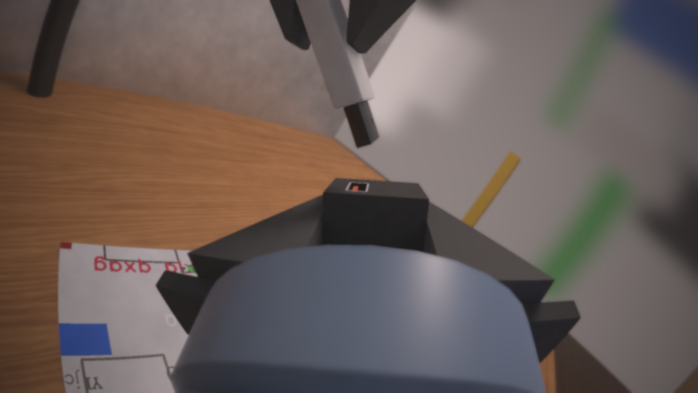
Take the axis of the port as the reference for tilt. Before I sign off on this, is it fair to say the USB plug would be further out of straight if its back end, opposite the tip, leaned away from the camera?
No

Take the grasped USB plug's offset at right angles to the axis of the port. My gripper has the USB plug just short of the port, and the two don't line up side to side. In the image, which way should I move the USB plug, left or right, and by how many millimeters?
Left, 2.5 mm

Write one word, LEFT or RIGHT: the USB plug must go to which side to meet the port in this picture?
LEFT

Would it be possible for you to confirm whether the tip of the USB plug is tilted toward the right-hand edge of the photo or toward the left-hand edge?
It is tilted toward the right-hand edge.

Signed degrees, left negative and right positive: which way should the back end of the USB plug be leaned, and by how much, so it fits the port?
+20.7°

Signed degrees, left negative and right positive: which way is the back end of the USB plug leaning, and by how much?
-20.7°
